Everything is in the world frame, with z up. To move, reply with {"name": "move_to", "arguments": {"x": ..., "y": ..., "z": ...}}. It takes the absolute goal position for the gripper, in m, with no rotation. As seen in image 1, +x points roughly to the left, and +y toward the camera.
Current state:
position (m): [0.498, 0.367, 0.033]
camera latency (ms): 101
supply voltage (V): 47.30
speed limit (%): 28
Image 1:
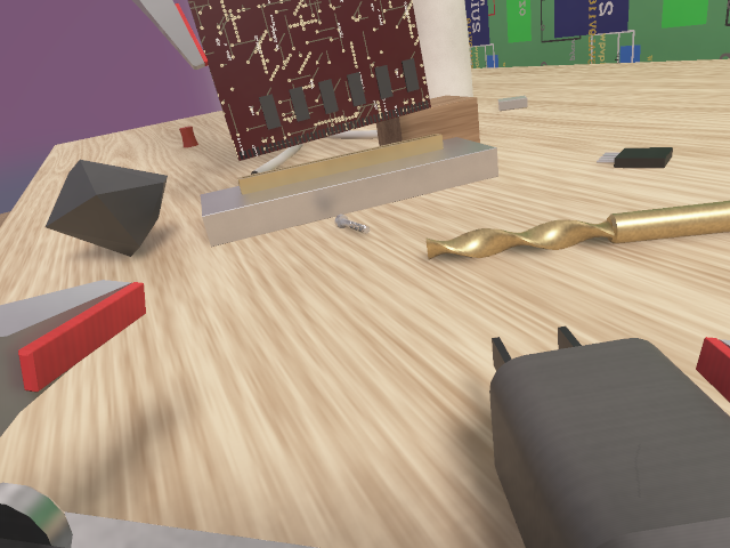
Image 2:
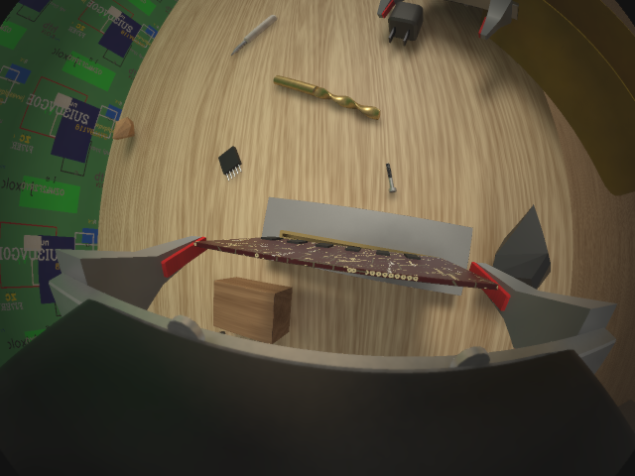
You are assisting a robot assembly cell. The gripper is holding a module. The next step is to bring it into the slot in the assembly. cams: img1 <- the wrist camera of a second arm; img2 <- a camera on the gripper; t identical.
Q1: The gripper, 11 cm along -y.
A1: {"name": "move_to", "arguments": {"x": 0.498, "y": 0.257, "z": 0.033}}
